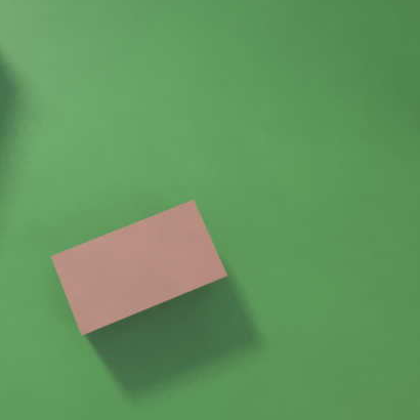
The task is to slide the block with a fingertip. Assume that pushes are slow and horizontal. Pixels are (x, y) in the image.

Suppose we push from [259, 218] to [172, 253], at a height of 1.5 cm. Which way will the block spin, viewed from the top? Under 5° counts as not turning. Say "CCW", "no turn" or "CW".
no turn
